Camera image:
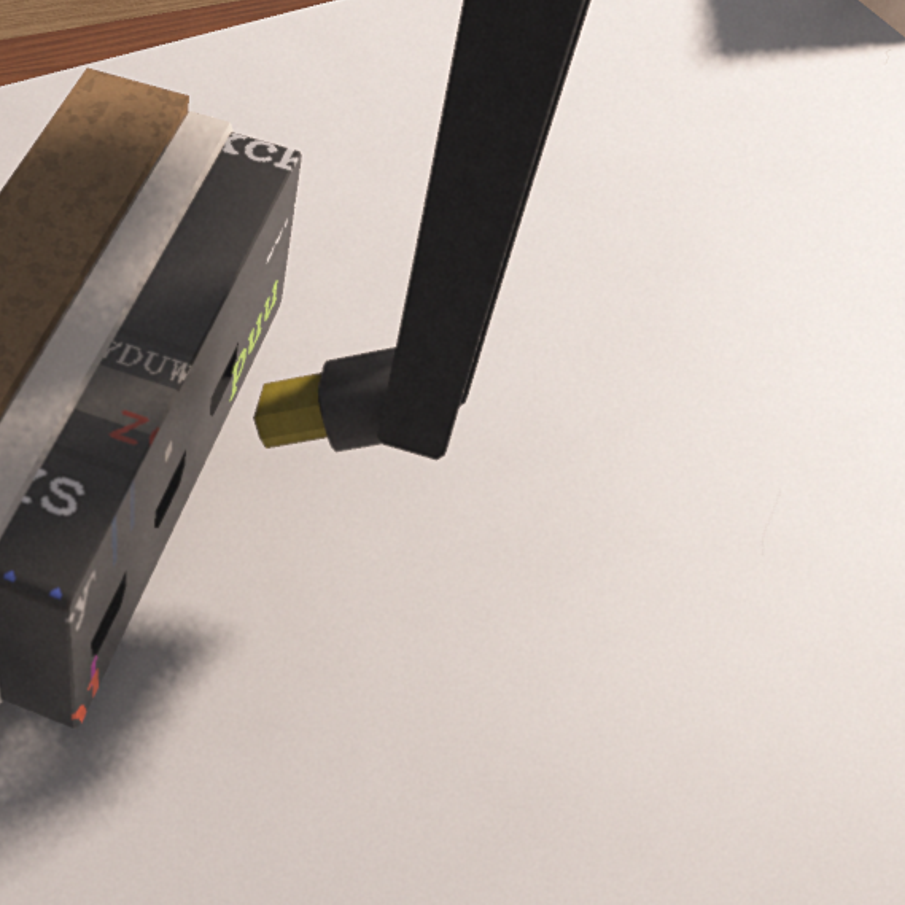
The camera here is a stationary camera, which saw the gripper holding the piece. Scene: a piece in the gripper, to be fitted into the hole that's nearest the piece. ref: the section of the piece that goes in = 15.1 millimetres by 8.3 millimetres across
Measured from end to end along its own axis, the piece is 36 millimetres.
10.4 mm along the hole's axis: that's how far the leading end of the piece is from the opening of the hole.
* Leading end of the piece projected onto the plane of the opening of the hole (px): (214, 402)
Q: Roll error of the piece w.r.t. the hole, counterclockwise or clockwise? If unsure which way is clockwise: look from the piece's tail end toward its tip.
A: Clockwise
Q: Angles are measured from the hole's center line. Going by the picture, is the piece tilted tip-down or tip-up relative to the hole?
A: tip-down
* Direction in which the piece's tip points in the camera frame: [-0.93, 0.18, 0.32]
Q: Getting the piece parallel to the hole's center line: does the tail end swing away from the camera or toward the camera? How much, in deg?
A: 7 degrees away
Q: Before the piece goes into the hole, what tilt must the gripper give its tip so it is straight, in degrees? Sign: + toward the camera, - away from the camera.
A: +7°
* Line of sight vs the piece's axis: 76 degrees
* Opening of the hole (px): (223, 383)
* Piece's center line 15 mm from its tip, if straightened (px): (335, 442)
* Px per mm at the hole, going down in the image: 4.9
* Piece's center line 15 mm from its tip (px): (337, 404)
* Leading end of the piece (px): (263, 418)
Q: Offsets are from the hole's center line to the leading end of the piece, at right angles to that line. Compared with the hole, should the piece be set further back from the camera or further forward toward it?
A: Further back
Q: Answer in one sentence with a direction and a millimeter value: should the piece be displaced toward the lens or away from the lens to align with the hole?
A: It should be displaced 3.2 mm away from the lens.
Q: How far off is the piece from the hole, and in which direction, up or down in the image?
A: 4.2 mm down
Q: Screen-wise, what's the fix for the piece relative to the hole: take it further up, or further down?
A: Take it further up on the screen.
